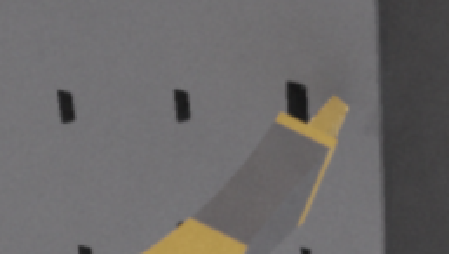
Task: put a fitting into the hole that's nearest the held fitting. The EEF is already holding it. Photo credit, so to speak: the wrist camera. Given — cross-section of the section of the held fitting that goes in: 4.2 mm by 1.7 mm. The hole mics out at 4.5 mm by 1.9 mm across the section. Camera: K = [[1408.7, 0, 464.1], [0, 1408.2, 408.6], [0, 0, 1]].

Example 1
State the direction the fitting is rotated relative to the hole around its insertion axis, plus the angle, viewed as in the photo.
clockwise, 25°
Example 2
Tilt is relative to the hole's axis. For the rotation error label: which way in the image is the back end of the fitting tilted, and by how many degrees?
Left, 9°
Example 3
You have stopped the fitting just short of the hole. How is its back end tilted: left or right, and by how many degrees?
Left, 9°
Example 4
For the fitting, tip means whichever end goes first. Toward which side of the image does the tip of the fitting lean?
Right
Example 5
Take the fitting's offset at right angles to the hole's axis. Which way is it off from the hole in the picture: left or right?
Right
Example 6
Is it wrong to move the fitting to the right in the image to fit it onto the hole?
Yes
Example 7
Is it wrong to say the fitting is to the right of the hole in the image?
No
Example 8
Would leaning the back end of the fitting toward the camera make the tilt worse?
No
